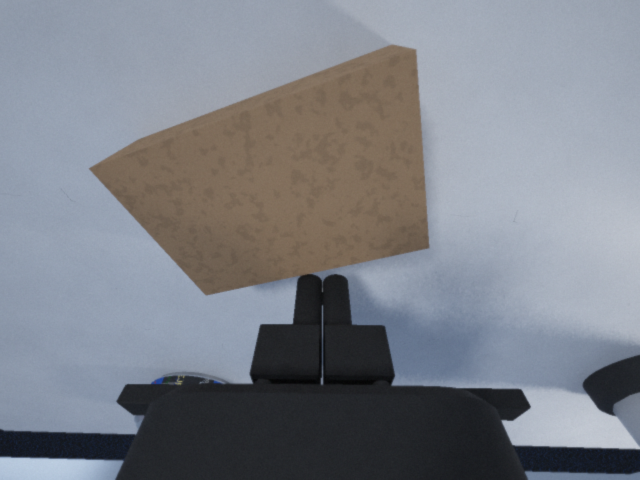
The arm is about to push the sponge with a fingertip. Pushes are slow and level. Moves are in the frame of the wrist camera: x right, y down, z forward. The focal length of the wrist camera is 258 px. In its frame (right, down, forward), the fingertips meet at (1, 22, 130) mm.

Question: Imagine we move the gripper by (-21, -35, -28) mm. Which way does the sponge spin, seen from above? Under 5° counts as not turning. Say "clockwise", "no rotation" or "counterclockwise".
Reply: clockwise

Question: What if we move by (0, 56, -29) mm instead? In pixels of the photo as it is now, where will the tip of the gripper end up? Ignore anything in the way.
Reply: (323, 438)
